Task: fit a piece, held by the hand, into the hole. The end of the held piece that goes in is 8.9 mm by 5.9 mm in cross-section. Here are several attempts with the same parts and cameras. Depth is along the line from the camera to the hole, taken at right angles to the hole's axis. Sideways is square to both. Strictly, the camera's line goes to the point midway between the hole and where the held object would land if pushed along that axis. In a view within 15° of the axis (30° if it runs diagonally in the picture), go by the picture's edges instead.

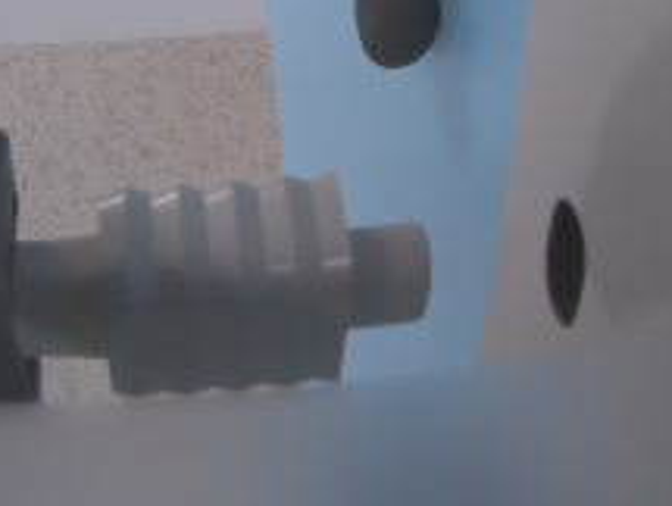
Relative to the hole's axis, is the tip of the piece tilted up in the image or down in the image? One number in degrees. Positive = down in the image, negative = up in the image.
0
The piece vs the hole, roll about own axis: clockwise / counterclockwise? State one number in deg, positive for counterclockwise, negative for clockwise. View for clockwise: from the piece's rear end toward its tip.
-10
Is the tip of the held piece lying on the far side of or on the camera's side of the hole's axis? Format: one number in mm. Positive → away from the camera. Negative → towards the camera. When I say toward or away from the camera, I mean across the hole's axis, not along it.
0.9
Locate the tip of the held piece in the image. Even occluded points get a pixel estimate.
[420, 271]
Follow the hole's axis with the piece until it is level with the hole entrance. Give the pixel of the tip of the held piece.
[559, 249]

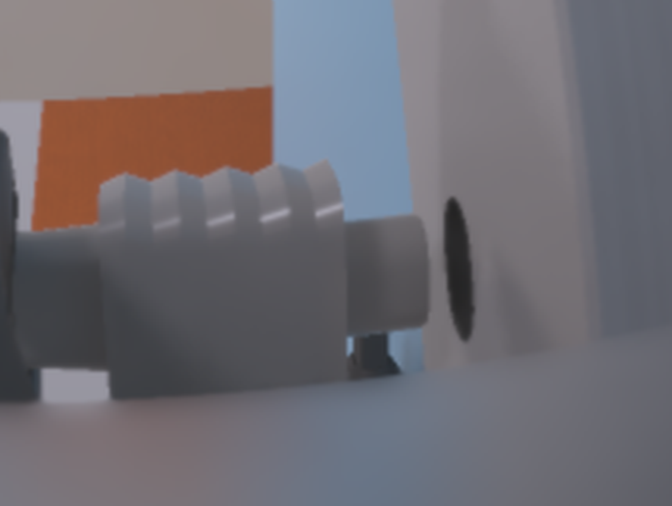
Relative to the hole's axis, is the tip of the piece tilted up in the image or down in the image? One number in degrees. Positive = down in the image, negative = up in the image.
0
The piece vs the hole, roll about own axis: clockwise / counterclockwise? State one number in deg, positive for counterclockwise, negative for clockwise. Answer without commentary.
-18
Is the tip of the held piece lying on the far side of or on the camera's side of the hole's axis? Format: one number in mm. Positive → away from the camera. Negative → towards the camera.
2.4
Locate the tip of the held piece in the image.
[420, 270]
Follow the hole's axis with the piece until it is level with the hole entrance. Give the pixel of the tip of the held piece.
[450, 266]

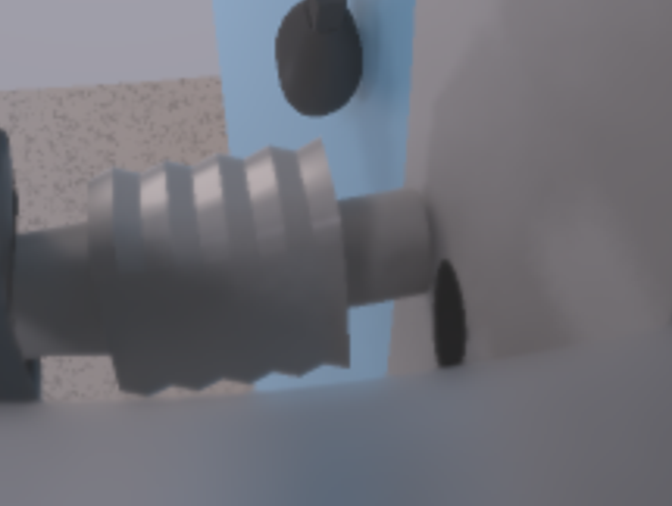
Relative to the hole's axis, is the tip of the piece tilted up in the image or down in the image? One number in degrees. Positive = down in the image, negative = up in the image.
-3
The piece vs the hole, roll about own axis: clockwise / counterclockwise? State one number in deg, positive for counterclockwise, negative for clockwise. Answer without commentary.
-2
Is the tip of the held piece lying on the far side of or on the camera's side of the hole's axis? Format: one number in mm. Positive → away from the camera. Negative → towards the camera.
2.4
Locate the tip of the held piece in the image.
[422, 239]
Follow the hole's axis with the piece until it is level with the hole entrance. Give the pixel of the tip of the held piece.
[429, 238]

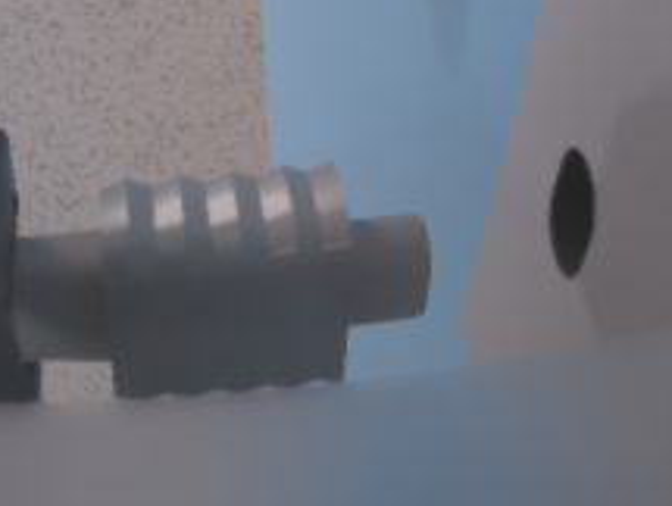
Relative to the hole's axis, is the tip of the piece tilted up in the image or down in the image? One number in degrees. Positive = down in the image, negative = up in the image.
-3
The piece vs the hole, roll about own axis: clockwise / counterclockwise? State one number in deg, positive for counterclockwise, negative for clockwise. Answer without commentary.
8
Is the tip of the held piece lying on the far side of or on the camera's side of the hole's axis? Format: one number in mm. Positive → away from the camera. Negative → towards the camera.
4.5
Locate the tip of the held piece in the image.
[420, 264]
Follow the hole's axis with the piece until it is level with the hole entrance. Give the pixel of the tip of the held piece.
[553, 248]

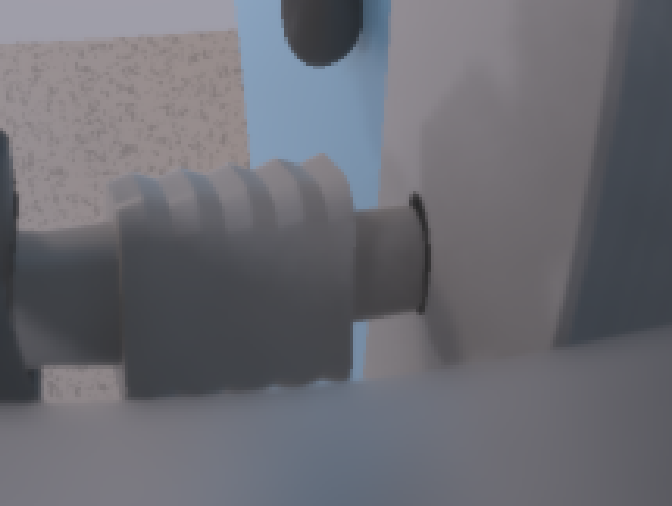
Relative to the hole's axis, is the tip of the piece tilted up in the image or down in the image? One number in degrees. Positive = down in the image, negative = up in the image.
-2
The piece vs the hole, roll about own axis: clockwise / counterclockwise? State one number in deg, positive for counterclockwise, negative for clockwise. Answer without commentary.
21
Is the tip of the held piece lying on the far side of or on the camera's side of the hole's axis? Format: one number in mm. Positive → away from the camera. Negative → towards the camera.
-0.2
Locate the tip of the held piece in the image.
[410, 258]
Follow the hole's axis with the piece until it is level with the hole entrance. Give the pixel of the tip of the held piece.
[418, 257]

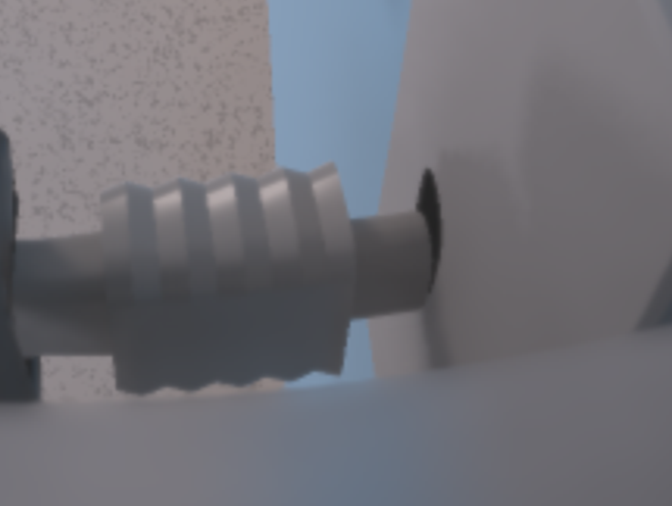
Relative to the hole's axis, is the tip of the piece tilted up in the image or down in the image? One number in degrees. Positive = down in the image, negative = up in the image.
-3
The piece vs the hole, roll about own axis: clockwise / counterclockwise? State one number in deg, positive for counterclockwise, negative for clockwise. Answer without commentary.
4
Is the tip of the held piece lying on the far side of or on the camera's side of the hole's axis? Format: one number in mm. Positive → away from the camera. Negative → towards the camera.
1.9
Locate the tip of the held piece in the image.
[419, 260]
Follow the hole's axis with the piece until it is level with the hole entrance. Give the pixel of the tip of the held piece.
[424, 260]

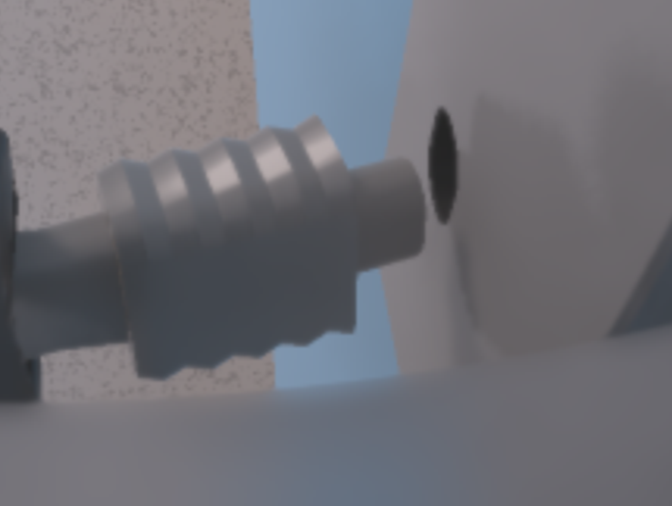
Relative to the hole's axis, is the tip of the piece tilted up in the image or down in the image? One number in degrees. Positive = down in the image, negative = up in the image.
-9
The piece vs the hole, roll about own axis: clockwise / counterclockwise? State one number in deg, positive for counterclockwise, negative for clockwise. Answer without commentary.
15
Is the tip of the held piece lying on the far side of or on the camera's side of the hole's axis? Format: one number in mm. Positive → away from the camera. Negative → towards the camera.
-1.6
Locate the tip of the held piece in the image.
[411, 205]
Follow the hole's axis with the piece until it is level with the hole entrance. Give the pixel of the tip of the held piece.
[450, 200]

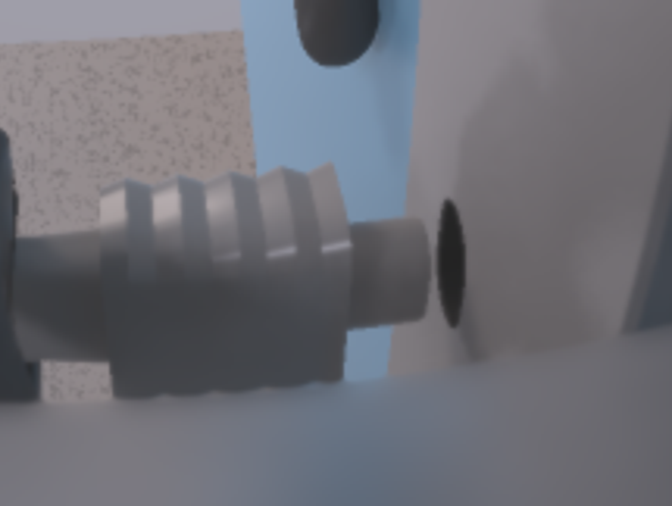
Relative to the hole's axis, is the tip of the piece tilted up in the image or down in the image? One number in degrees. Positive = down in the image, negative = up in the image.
0
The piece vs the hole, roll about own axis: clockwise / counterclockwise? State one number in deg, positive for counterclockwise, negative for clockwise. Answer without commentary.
0
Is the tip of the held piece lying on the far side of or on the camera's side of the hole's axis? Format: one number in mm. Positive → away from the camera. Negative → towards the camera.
0.0
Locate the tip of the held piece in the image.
[420, 268]
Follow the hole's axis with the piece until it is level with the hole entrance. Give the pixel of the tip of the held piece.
[450, 264]
